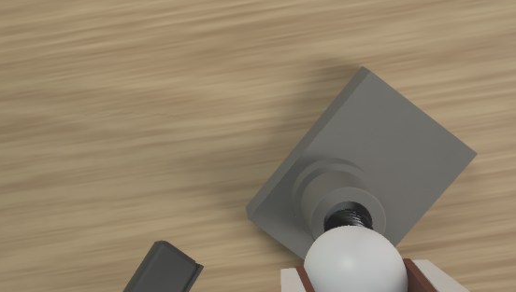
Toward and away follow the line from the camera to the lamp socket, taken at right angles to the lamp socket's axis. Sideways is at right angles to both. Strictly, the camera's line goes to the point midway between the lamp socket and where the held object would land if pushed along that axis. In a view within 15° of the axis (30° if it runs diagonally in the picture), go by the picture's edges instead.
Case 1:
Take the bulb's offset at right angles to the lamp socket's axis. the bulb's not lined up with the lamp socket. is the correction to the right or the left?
to the right
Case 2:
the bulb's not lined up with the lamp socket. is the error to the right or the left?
to the left
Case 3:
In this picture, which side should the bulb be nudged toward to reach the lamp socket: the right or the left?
It should be nudged toward the right.
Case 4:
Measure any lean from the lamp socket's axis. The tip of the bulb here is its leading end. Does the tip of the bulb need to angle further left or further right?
Further left
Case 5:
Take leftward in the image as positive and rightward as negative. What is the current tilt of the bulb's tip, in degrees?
-9°
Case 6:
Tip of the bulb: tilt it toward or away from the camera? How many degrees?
Toward, 8°
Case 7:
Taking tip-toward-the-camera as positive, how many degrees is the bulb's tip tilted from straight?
-8 degrees
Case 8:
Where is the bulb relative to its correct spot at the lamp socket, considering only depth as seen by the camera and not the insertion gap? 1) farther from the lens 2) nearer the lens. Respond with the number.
2
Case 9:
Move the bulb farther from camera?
Yes
